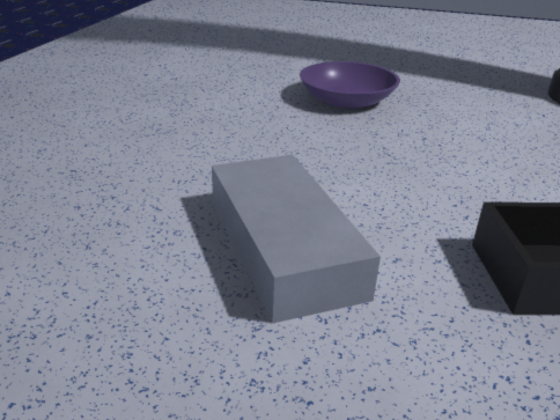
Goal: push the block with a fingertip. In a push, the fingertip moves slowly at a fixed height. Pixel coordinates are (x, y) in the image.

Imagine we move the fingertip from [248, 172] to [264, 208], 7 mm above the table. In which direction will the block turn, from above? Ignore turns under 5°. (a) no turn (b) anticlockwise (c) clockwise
a
